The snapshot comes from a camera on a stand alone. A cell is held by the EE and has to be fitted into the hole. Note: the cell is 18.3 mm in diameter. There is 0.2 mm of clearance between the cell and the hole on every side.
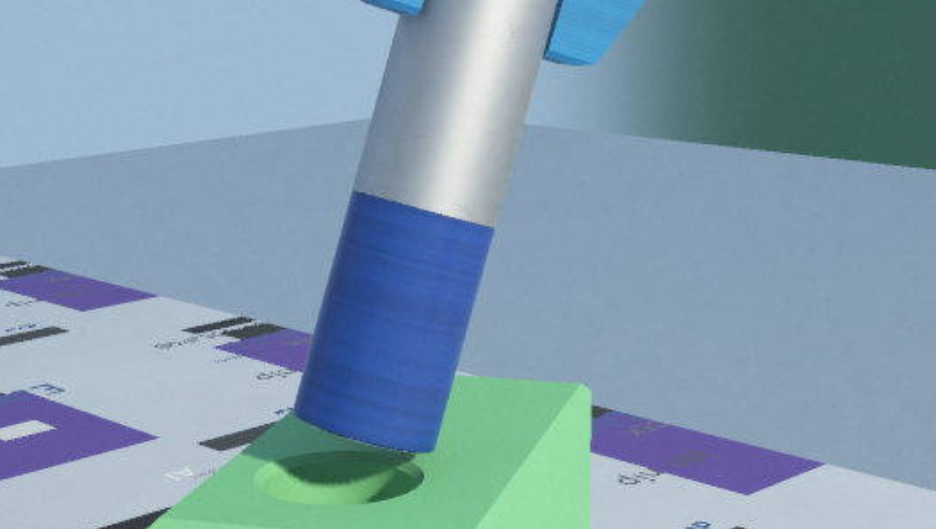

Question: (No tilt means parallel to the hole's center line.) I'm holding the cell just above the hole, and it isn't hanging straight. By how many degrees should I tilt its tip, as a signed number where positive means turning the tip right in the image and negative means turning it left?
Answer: 16°
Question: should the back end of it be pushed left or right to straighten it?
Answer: left
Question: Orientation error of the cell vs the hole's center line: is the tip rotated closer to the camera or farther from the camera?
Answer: Closer
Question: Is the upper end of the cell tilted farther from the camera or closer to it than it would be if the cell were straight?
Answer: farther
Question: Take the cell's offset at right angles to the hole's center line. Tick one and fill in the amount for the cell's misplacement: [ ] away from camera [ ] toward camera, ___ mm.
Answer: Away from camera, 4.2 mm
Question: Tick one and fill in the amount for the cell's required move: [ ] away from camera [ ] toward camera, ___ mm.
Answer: Toward camera, 4.2 mm
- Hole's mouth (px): (338, 476)
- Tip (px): (362, 433)
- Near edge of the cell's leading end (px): (366, 445)
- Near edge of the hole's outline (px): (338, 502)
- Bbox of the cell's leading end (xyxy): [291, 411, 433, 455]
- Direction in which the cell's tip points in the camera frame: [-0.26, 0.96, 0.03]
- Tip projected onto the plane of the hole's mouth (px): (363, 465)
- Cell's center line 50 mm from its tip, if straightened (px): (356, 28)
